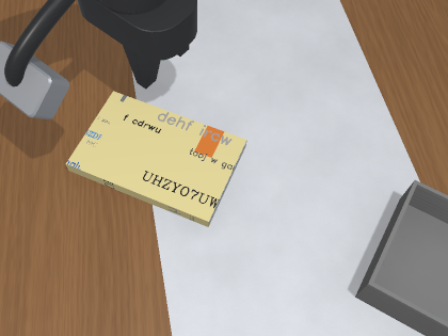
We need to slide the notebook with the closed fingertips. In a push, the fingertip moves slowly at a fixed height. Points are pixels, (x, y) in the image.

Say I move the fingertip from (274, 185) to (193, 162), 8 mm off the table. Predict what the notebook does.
It slides along with almost no turn.

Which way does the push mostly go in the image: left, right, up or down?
left
